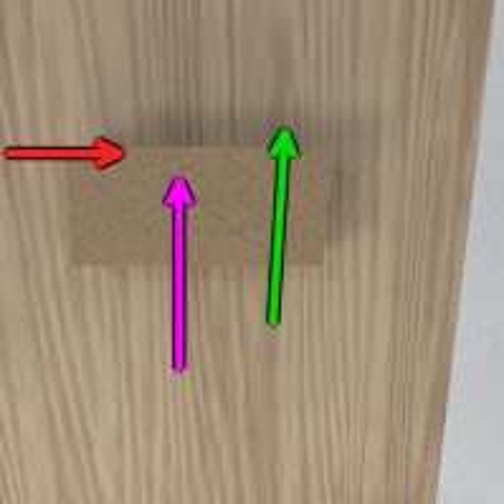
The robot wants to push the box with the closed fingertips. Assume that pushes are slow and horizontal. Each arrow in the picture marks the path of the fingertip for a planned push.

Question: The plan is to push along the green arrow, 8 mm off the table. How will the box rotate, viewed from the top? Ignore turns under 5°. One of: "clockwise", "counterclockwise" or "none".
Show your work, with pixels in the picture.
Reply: The push goes from (273, 321) to (284, 133).
In the picture, it goes mostly up.
The center of mass is at (196, 207).
The push's line passes right of the center of mass.
Pushing up, right of the center of mass, turns it counterclockwise.
Answer: counterclockwise
